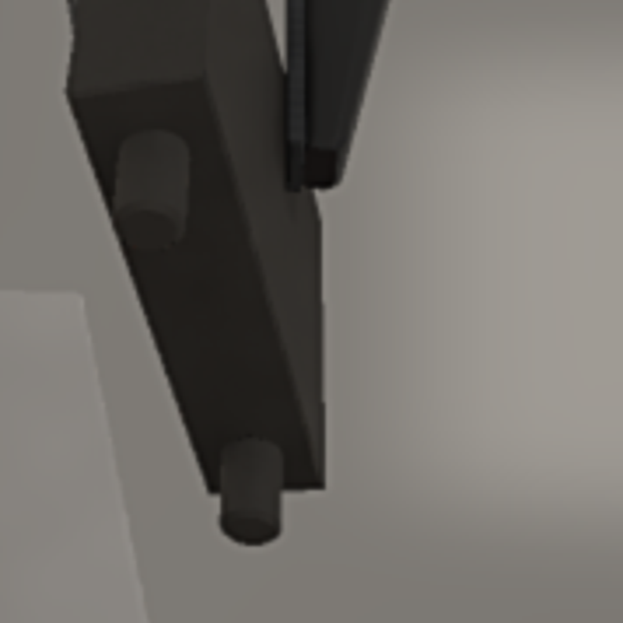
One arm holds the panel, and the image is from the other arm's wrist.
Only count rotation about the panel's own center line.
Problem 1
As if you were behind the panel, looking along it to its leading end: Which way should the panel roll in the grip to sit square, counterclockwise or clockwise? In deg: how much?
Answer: counterclockwise, 13°
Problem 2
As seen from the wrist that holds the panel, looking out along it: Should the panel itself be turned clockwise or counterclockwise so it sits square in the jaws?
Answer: counterclockwise
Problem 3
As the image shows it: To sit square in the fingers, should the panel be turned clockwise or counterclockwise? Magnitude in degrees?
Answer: clockwise, 13°
